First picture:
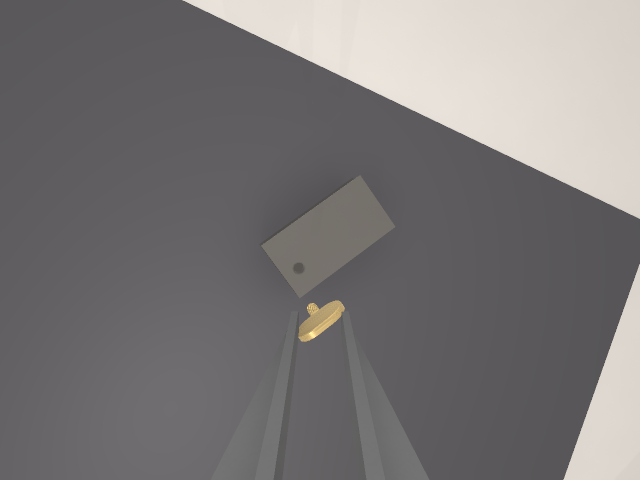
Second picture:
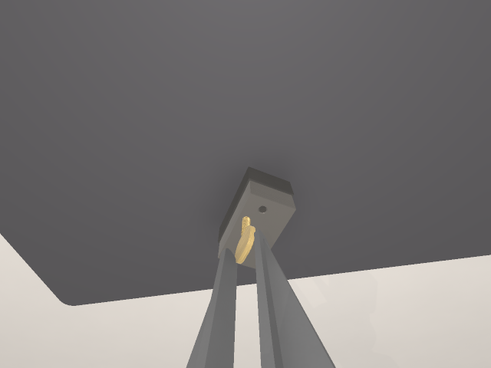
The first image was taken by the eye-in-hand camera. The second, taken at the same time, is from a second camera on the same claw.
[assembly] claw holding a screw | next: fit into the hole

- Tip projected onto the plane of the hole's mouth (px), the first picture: [306, 297]
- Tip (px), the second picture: [246, 219]
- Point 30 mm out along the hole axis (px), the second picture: [266, 238]
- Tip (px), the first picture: [312, 308]
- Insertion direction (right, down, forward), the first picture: [-0.14, -0.02, 0.99]

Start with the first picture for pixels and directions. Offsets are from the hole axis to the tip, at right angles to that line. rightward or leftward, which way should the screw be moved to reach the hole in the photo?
leftward

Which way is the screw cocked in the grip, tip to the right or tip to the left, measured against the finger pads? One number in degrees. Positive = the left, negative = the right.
+11

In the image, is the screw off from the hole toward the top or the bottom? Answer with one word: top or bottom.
bottom

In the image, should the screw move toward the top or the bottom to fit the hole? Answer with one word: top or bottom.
top
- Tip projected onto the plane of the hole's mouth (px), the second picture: [246, 196]
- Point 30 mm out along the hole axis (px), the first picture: [304, 274]

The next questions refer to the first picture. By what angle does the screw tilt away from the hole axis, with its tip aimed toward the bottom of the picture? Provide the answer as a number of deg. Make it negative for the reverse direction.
-1

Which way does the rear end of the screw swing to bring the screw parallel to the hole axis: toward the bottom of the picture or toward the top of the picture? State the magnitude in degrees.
Up, 1 degree

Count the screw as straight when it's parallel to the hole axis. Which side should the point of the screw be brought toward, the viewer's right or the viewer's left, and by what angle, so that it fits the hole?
The viewer's right, 3°

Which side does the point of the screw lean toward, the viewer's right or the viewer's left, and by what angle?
The viewer's left, 3°
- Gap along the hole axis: 26 mm
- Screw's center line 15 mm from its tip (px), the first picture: [317, 316]
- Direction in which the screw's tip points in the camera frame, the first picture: [-0.19, -0.03, 0.98]
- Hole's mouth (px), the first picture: [299, 268]
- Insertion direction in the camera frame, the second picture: [-0.01, -0.50, 0.86]
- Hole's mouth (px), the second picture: [262, 209]
